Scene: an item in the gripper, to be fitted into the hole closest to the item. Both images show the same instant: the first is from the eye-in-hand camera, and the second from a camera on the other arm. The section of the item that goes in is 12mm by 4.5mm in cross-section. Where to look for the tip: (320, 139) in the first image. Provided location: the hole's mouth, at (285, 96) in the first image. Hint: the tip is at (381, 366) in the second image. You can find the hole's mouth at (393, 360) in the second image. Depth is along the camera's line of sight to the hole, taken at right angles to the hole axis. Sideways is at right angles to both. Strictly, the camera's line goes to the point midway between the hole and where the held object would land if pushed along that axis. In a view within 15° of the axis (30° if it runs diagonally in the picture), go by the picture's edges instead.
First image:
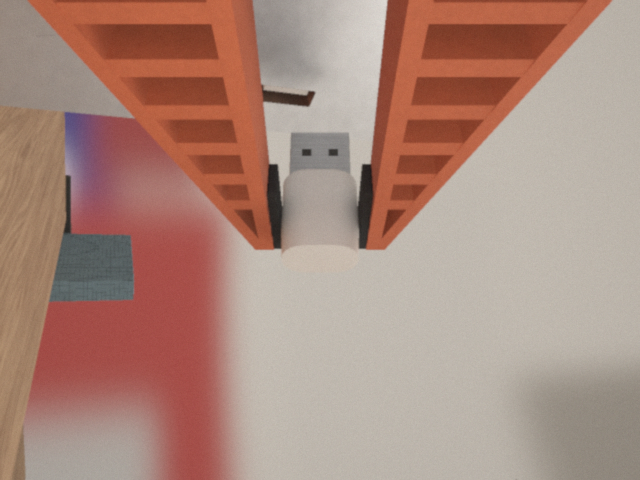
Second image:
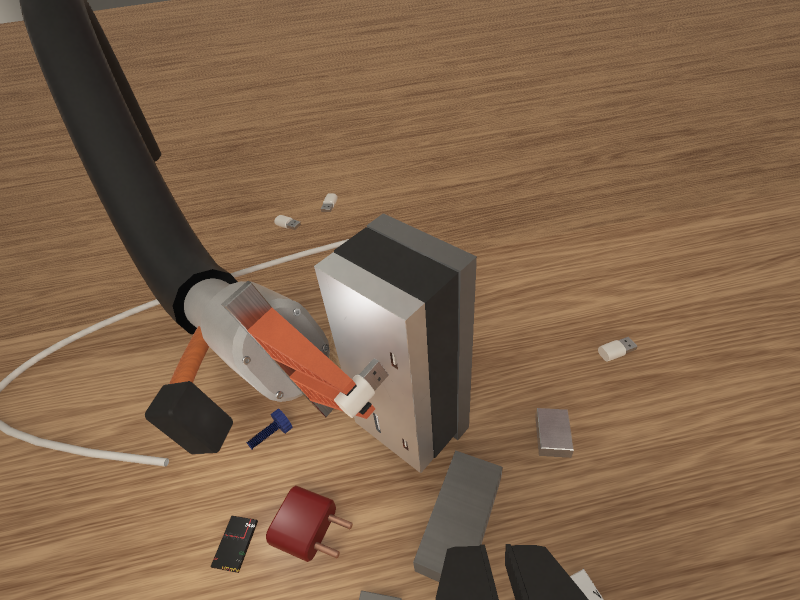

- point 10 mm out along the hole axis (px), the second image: (381, 372)
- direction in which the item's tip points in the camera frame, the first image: [0.00, -0.85, 0.53]
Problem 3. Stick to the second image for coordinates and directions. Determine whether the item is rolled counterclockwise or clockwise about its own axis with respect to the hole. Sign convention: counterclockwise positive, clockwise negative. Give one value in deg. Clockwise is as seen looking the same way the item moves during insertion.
19
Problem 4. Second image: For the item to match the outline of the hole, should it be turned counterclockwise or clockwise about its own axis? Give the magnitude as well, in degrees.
clockwise, 19 degrees
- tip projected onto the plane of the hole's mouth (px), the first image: (312, 102)
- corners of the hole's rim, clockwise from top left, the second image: (389, 351), (396, 356), (398, 369), (391, 365)
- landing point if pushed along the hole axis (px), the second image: (394, 354)
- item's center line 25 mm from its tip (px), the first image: (320, 240)
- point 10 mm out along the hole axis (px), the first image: (292, 132)
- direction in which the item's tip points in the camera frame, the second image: [0.64, -0.68, 0.35]
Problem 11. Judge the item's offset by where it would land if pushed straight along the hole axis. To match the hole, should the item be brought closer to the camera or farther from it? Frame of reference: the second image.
Farther
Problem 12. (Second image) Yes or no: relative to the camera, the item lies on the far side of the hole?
No
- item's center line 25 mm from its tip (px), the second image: (348, 402)
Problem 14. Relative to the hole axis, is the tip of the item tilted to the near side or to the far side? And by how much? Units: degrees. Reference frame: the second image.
near side, 9 degrees
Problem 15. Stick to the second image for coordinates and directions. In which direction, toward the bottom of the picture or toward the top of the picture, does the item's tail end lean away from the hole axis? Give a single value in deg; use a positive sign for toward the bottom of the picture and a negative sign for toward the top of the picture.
4
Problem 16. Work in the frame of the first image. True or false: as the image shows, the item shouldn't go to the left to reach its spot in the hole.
False
